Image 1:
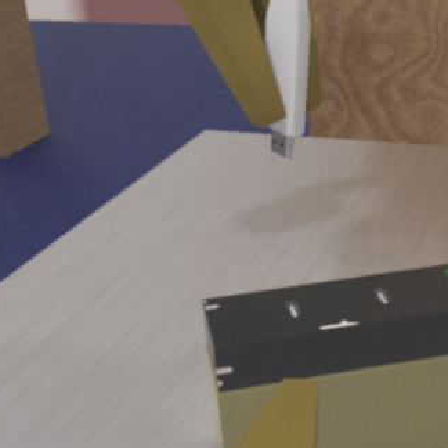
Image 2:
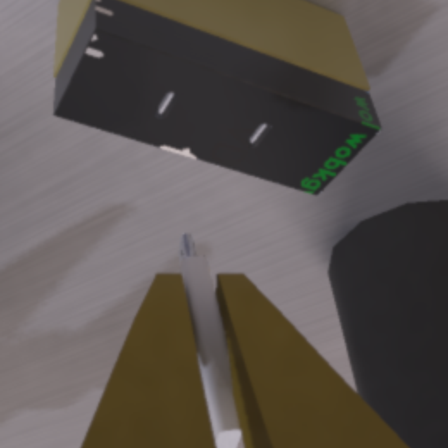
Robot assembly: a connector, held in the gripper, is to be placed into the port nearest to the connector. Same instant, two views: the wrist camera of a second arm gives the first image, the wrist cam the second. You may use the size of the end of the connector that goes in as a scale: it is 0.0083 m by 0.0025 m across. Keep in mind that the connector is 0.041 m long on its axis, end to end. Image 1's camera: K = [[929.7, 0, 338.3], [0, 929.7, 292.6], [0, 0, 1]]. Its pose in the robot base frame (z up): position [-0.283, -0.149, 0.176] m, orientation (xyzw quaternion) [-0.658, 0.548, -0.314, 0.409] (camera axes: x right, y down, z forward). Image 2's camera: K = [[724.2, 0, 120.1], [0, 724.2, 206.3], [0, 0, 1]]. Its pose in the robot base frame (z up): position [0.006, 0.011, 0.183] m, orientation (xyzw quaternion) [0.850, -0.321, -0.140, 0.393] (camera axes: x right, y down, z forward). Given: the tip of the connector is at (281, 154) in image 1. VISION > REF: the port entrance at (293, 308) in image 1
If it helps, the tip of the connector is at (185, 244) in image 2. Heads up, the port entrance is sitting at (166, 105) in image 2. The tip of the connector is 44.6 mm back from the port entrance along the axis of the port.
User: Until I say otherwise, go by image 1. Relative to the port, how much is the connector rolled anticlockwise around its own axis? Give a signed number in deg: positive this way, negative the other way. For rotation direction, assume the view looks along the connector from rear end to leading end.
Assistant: 23
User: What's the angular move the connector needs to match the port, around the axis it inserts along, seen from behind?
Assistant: 23 degrees clockwise
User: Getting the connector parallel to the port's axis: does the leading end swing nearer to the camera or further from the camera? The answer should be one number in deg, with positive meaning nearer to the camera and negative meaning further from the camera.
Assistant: -1
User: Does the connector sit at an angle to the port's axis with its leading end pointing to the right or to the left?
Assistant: Left
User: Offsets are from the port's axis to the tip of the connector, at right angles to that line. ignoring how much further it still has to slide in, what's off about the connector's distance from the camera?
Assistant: it's too far
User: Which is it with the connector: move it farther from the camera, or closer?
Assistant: Move it closer to the camera, 3 mm.
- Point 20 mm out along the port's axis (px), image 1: (289, 244)
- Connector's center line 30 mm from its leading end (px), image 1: (287, 38)
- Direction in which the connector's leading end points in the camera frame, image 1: [-0.07, 0.89, 0.44]
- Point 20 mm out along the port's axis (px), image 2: (171, 164)
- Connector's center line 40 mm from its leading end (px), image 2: (226, 439)
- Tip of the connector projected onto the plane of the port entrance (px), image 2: (171, 97)
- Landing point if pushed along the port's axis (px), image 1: (291, 304)
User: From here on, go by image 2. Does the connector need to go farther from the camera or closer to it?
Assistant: Farther from the camera, by 2 mm.
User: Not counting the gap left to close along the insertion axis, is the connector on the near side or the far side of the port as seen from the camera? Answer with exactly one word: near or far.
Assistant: near
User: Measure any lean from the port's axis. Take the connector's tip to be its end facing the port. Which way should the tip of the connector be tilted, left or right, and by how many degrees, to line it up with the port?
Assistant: Right, 6 degrees
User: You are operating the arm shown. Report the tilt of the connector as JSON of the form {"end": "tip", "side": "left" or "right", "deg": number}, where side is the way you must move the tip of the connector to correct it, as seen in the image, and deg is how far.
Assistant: {"end": "tip", "side": "right", "deg": 6}
